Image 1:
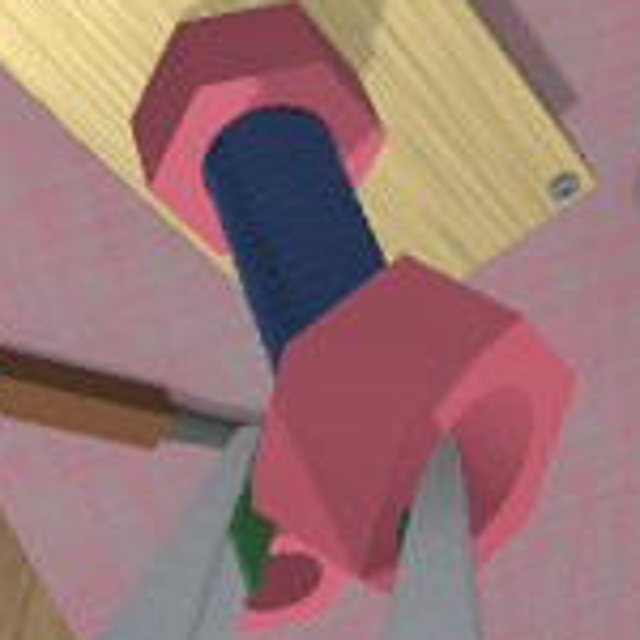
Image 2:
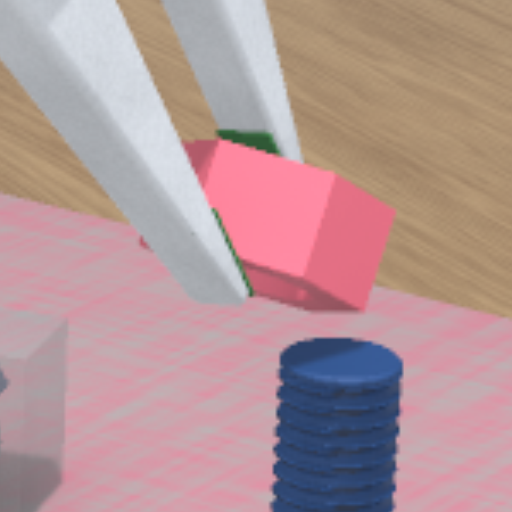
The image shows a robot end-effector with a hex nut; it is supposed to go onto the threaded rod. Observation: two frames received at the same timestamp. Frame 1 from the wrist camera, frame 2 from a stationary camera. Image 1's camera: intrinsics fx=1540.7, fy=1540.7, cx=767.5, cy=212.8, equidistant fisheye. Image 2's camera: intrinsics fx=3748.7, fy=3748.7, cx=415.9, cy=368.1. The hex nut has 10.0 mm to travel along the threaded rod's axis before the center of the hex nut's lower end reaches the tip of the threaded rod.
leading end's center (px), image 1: [358, 403]
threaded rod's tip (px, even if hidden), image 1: [373, 418]
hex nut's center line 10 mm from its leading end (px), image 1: [425, 443]
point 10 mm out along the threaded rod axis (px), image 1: [399, 478]
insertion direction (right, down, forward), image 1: [-0.46, -0.63, 0.62]
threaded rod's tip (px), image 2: [341, 357]
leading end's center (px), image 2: [250, 279]
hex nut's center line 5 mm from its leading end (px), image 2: [260, 248]
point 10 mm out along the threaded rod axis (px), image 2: [344, 296]
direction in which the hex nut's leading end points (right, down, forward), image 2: [-0.30, 0.95, -0.13]
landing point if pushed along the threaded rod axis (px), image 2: [247, 339]
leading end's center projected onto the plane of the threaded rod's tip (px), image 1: [332, 342]
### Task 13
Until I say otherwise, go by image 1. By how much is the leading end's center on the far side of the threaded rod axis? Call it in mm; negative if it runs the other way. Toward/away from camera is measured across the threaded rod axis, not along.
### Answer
-15.8
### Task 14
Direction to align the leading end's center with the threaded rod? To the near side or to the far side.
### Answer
far side
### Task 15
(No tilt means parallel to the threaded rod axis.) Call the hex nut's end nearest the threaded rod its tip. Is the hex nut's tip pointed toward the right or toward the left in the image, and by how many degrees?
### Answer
Toward the left, 31°
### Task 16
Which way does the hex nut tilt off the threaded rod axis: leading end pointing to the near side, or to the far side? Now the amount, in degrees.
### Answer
3° to the near side
